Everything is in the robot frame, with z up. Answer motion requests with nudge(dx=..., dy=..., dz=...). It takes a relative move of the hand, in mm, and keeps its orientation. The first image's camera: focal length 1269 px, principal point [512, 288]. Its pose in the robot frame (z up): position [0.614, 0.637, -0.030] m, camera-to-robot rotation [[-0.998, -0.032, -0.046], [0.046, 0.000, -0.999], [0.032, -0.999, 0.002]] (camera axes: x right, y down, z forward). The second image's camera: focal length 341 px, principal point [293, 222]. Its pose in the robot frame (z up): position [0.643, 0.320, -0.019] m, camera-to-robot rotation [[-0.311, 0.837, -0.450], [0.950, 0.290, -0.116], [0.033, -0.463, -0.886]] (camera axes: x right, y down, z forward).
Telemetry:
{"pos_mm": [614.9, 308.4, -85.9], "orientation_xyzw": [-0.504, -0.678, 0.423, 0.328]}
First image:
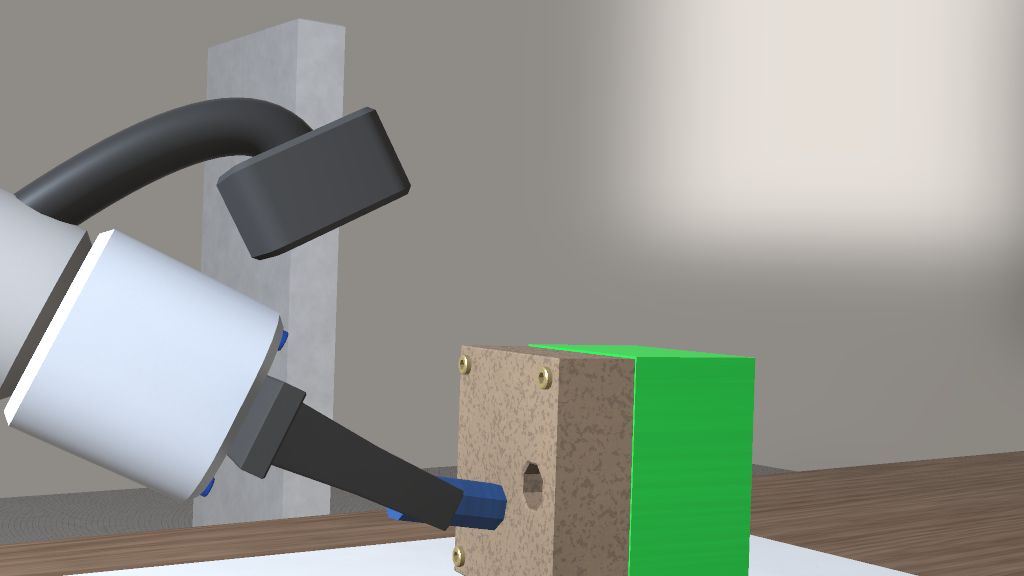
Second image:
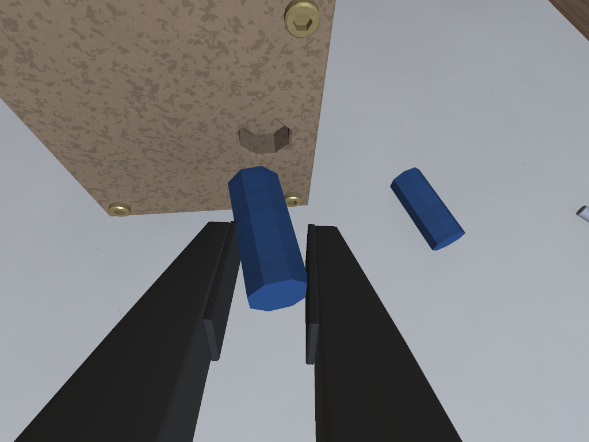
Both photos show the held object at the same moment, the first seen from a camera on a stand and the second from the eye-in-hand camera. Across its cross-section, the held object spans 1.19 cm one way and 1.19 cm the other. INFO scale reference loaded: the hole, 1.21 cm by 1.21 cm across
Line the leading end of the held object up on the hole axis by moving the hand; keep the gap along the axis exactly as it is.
nudge(dx=-1.2, dy=2.9, dz=5.3)
